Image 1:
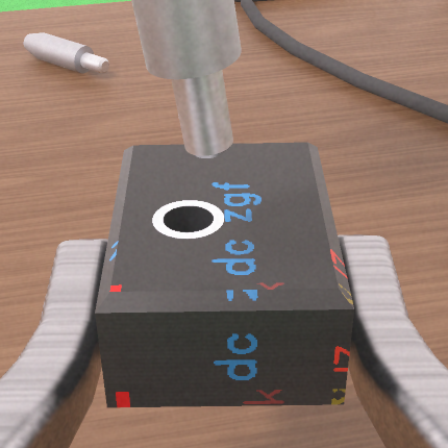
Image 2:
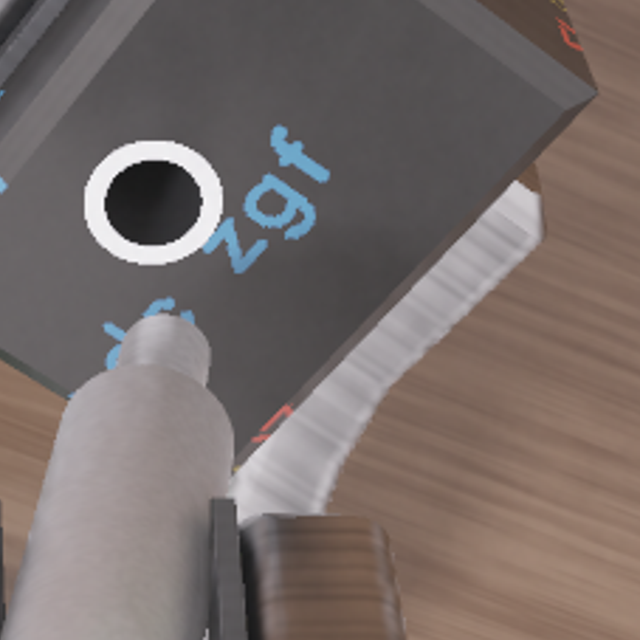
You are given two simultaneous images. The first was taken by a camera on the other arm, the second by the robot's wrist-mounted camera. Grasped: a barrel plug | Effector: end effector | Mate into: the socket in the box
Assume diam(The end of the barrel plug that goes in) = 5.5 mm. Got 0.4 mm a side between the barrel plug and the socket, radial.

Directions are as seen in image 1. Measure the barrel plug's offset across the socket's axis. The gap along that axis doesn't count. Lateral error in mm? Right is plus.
2.8 mm
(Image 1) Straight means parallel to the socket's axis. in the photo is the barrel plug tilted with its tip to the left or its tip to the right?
right
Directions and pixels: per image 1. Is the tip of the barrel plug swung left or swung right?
It's swung right.
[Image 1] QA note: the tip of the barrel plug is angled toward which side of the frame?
Right
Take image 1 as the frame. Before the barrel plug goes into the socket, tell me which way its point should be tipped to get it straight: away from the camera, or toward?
Toward
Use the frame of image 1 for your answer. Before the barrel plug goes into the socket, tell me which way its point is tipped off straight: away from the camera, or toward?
Away
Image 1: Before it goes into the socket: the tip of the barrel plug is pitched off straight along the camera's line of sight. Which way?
Away from the lens
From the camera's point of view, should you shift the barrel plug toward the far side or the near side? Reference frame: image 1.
The far side
